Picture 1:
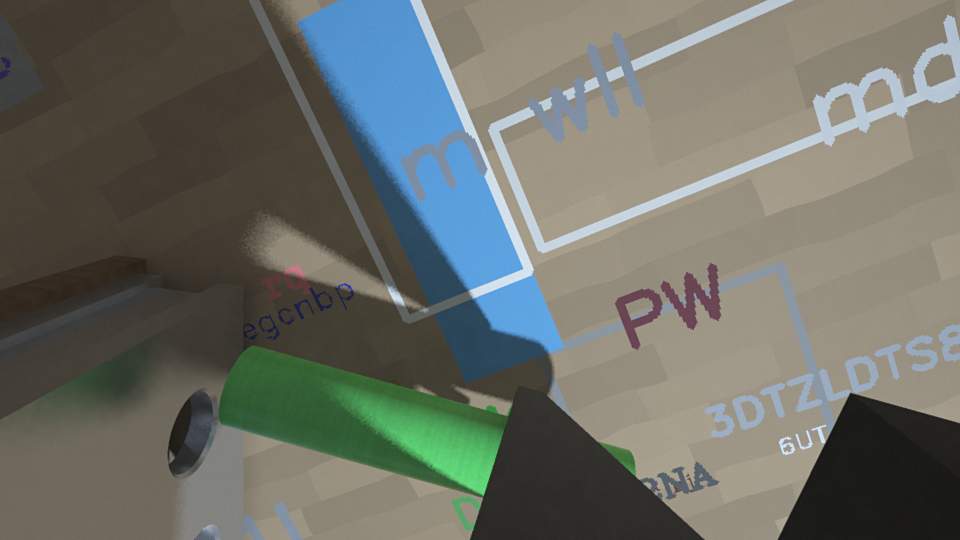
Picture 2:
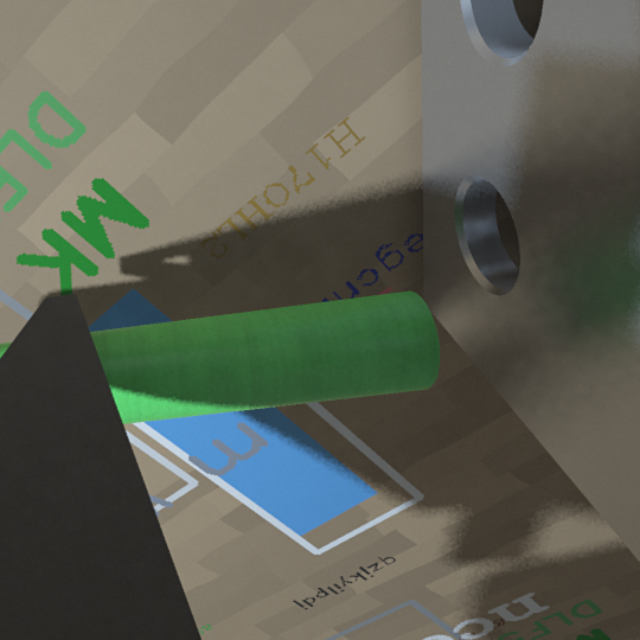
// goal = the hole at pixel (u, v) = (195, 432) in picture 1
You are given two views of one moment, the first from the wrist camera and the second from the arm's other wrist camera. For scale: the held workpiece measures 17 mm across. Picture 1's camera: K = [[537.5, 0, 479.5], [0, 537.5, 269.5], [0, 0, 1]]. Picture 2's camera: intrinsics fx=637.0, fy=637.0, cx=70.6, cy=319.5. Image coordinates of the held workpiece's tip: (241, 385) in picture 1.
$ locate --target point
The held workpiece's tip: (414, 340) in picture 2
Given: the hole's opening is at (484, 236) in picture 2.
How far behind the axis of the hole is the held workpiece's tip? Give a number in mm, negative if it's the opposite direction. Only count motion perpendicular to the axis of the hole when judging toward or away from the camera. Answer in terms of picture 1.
-11.0

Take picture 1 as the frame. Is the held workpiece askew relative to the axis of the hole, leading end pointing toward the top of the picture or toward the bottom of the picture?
up

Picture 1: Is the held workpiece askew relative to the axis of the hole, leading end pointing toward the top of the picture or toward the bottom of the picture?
up

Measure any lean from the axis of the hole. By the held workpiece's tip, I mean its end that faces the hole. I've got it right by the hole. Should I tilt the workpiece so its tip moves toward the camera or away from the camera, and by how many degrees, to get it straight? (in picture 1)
Tip away from the camera, 4°

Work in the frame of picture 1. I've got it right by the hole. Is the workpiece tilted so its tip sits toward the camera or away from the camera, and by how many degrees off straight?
Tip toward the camera, 4°

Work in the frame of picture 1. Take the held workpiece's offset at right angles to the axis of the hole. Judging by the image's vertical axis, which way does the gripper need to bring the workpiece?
Down
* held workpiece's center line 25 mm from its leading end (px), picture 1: (355, 417)
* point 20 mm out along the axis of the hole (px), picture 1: (282, 444)
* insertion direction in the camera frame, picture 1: [-0.99, -0.12, 0.04]
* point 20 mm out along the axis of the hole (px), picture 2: (355, 268)
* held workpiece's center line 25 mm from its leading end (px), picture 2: (267, 358)
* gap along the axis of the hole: 12.3 mm
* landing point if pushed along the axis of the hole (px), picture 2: (491, 322)
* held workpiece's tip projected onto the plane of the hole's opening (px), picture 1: (184, 377)
